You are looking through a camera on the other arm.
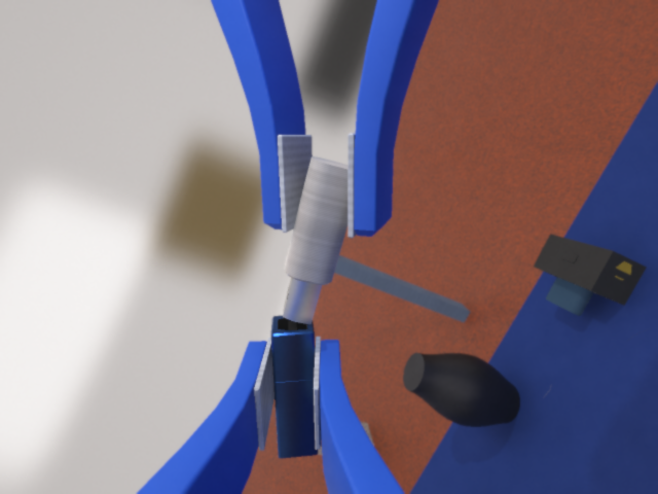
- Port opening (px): (292, 323)
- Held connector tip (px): (296, 315)
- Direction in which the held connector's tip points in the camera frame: [-0.26, 0.92, 0.29]
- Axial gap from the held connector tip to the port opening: 1.3 mm
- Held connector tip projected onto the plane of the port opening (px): (296, 320)
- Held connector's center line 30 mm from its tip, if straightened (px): (291, 200)

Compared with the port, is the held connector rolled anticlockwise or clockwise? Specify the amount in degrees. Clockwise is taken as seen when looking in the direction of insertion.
Clockwise, 1 deg

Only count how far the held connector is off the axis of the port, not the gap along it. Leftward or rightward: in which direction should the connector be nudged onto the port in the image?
Leftward

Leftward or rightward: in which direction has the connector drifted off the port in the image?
Rightward

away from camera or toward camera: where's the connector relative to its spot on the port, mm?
away from camera, 1.7 mm

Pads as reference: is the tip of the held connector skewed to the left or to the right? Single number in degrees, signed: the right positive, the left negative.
-15

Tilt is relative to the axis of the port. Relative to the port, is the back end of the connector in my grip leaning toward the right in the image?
Yes

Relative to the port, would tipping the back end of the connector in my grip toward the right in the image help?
No

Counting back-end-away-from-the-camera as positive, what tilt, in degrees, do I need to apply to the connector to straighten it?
5 degrees

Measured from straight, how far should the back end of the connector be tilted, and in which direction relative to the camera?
5°, away from the camera
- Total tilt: 16 deg
